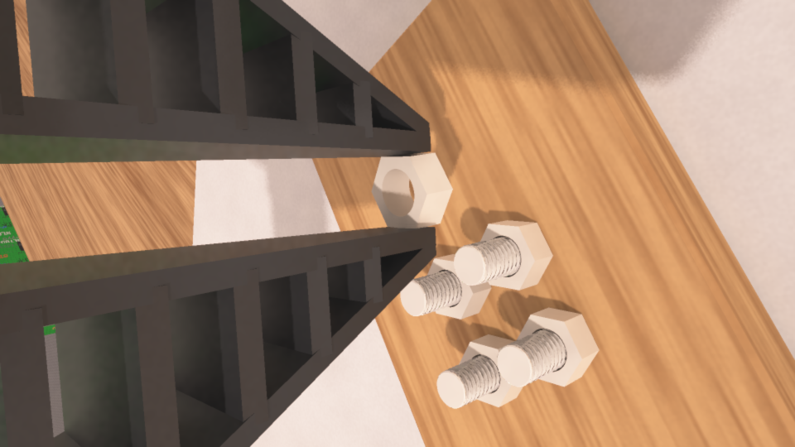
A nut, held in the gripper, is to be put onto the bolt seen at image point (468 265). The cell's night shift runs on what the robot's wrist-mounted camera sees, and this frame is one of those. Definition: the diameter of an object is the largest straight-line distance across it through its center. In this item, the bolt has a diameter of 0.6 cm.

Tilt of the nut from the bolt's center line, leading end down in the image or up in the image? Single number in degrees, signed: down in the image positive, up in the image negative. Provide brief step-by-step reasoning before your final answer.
Leading end at [424, 187]
10 mm back along its center line: [369, 198]
If it were straight, that would be at [370, 193]
The difference has a component of 4.3 px down in the image
At about 7.82 px/mm, that's 4.3 / 7.82 = 0.5 mm
Its tail end leans asin(0.5 / 10) = 3° that way, so its leading end points up in the image
Final answer: -3

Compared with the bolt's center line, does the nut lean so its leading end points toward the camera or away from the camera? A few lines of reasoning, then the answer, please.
If it were straight, the nut would be seen about 44° from end-on
It's seen about 46° from end-on
Its tail end leans 46 - 44 = 2° away from the camera, so its leading end points toward the camera
Final answer: Toward

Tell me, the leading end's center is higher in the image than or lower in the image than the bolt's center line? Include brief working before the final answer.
Leading end at [424, 187], bolt at [468, 265]
Gap along the axis ≈ 4.5 mm
Pushed straight on, it lands at [446, 185]
Its miss has a component of 83.2 px up in the image
Scale that way ≈ 6.99 px/mm
Offset = 83.2 / 6.99 = 11.9 mm
Final answer: Higher

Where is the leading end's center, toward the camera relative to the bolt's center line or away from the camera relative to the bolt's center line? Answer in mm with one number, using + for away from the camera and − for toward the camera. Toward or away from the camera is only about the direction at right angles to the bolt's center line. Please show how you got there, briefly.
Leading end at [424, 187], bolt at [468, 265]
Gap along the axis ≈ 4.5 mm
Pushed straight on, it lands at [446, 185]
Its miss has a component of 6.6 px away from the camera
Scale that way ≈ 5.23 px/mm
Offset = 6.6 / 5.23 = 1.3 mm
Final answer: +1.3
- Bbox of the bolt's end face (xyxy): [453, 245, 484, 285]
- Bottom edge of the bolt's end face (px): [472, 285]
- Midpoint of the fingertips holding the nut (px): [410, 190]
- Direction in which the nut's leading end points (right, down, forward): [0.74, -0.18, 0.65]
